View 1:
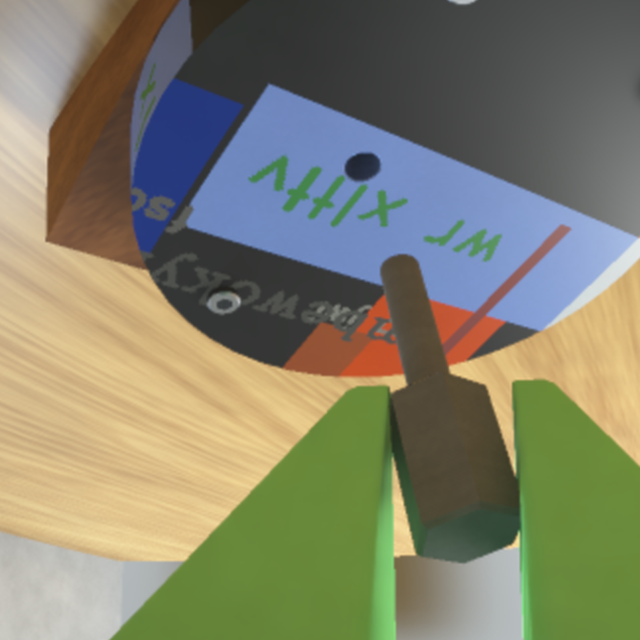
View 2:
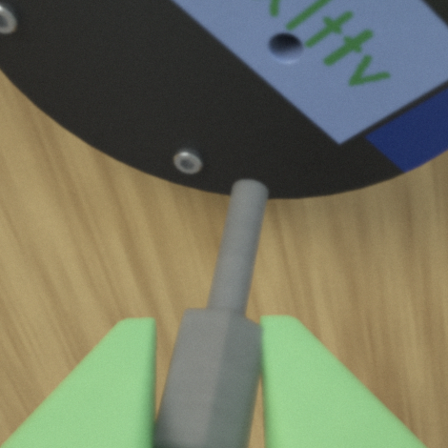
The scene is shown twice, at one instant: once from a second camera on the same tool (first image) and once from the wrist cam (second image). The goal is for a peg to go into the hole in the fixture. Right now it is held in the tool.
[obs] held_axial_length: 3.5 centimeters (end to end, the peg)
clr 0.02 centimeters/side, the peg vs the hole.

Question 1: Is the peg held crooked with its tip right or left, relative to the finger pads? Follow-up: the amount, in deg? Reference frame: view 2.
Right, 12°
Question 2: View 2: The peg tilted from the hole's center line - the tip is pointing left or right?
Left
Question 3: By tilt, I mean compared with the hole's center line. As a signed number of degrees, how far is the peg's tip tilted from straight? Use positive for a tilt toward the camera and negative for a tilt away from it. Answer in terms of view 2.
+5°
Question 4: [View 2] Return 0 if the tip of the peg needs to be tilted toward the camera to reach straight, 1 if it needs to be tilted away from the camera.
1
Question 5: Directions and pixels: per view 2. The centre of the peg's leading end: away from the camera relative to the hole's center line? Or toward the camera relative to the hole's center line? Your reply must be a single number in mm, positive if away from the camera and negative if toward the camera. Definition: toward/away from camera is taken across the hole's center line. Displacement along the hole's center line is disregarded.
5.3
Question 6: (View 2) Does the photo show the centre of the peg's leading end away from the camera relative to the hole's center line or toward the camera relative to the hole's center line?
Away
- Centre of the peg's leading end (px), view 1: [399, 269]
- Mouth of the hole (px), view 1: [362, 167]
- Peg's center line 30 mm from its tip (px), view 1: [458, 491]
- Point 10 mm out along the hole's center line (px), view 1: [377, 218]
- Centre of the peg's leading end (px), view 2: [250, 191]
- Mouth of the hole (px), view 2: [285, 48]
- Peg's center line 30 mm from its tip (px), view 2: [204, 415]
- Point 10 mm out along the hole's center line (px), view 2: [273, 92]
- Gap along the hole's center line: 23.5 mm
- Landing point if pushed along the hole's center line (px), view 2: [281, 76]
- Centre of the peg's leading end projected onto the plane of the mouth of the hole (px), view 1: [359, 137]
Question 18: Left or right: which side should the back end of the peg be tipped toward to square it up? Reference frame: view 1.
Right
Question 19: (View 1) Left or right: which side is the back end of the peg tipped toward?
Left
